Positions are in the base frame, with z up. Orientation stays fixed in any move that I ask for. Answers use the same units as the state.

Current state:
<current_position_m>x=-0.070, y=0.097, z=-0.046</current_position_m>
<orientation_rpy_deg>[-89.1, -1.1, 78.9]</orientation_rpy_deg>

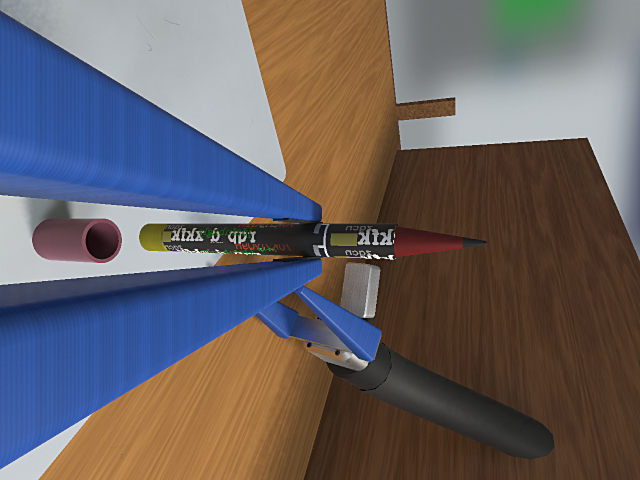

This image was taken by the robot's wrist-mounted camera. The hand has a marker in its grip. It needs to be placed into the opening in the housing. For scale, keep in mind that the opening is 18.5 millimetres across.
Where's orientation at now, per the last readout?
[-89.1, -1.1, 78.9]

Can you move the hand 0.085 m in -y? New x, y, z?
x=-0.070, y=0.012, z=-0.046
